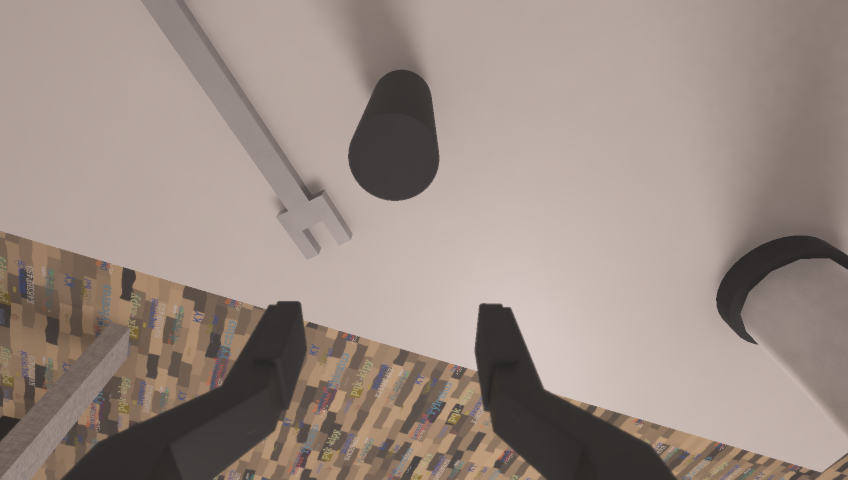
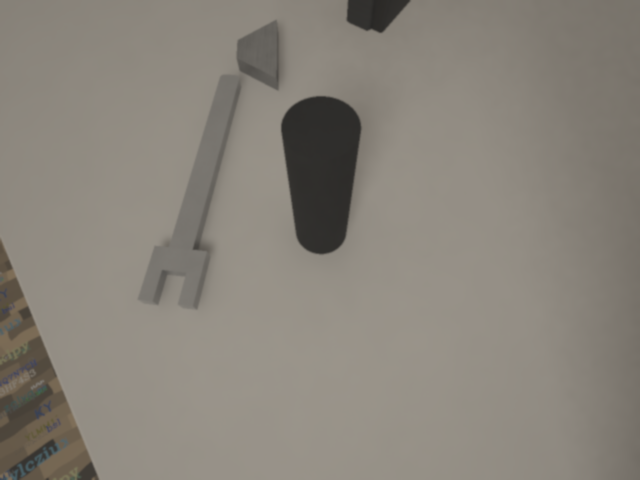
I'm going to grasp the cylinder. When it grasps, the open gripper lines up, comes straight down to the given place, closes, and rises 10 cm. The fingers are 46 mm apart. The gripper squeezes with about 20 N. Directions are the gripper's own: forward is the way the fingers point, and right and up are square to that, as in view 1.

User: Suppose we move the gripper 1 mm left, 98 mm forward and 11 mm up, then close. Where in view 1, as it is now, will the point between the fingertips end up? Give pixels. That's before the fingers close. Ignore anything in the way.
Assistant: [399, 163]

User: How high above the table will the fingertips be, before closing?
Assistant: 92 mm

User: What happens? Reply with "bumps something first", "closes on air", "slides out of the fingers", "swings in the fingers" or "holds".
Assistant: holds
